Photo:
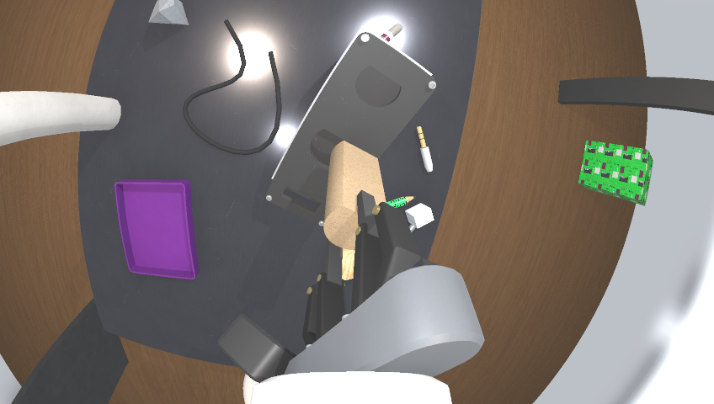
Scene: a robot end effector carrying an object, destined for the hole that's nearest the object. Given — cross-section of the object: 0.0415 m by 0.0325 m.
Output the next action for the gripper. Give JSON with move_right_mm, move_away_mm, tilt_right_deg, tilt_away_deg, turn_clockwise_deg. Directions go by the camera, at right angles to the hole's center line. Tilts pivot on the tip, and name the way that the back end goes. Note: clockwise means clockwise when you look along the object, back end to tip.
{"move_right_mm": -19.1, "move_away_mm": -0.3, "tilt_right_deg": -3, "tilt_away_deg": -1, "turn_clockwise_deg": 1}

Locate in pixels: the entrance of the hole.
(333, 149)

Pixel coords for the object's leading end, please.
(354, 159)

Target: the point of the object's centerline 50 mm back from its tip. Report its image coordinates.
(355, 195)

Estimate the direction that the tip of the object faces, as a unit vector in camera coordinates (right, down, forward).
[-0.03, -0.64, 0.77]

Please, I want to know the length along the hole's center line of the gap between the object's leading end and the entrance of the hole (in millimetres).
13.3 mm

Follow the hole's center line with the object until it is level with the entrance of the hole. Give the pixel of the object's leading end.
(354, 152)

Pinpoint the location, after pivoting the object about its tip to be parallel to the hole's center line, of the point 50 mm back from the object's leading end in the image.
(351, 194)

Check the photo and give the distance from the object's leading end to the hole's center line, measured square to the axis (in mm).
19.1 mm
